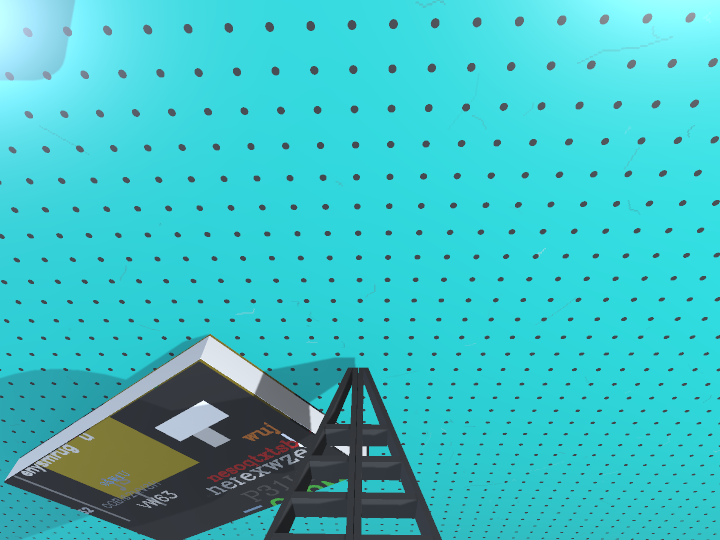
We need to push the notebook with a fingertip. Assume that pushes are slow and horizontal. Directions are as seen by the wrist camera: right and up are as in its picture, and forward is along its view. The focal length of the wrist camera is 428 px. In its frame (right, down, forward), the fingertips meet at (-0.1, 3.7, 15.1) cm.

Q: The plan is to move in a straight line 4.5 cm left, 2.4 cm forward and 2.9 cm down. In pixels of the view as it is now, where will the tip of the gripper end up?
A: (248, 430)

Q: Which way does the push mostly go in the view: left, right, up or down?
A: left

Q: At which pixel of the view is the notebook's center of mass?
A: (184, 463)

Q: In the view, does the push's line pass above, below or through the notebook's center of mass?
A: Through it

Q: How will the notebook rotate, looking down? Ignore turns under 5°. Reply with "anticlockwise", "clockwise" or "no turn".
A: no turn
